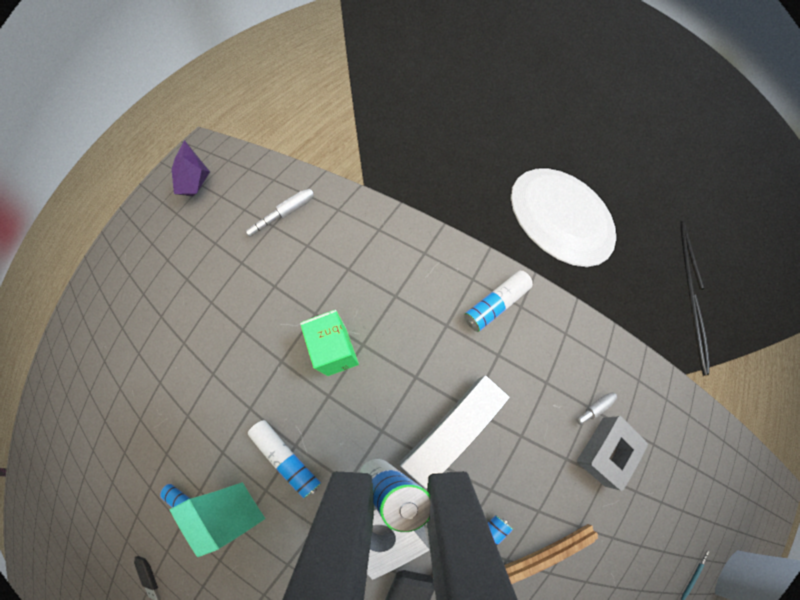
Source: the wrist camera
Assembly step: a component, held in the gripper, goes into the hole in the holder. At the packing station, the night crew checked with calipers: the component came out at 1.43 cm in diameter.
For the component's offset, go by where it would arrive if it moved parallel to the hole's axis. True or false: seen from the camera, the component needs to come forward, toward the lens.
False
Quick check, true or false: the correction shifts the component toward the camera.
False
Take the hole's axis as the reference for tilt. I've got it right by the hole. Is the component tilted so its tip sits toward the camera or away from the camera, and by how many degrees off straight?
Tip away from the camera, 3°
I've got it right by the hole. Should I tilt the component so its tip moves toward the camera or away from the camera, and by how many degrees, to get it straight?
Tip toward the camera, 3°
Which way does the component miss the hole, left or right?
left
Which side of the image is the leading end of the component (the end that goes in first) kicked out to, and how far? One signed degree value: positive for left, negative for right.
13°
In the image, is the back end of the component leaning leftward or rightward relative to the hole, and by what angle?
Rightward, 13°
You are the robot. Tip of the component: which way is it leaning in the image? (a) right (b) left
b
